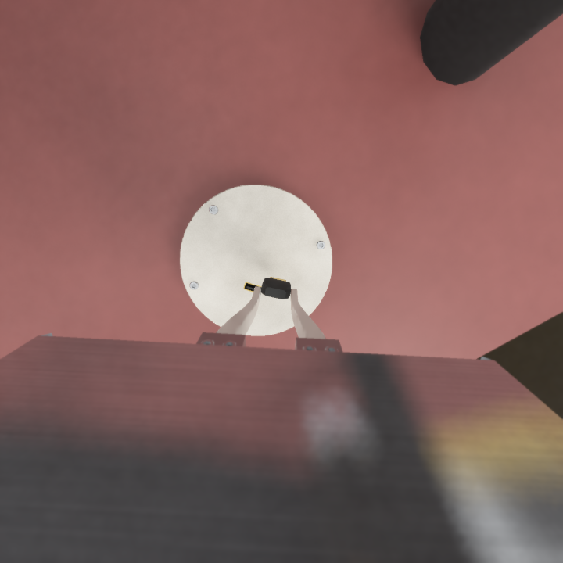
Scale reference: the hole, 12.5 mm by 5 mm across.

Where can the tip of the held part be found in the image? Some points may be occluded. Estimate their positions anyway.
(277, 281)

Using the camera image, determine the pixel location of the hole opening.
(252, 287)

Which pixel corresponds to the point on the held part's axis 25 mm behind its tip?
(275, 290)

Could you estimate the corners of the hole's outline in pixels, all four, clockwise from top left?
(245, 282), (261, 287), (259, 293), (244, 288)

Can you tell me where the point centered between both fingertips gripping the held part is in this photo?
(276, 290)

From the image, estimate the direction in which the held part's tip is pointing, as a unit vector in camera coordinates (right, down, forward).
[0.03, -0.25, 0.97]

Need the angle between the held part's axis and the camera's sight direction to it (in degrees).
15°

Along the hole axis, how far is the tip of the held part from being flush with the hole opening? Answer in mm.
Can't tell exactly from nearly end-on: about 0 to 17 mm. A look from the side would settle it.

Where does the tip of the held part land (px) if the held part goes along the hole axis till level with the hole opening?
(277, 278)

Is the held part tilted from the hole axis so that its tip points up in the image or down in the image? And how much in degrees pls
up, 3°

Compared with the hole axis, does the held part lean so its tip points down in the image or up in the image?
up

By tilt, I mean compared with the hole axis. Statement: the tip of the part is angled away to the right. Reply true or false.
true

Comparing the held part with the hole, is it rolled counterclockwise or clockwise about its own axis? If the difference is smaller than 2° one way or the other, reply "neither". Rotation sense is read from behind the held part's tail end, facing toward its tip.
counterclockwise

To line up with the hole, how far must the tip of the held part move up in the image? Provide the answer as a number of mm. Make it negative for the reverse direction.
-7.1

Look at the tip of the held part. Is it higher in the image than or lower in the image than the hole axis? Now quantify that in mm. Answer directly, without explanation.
higher, 7.1 mm
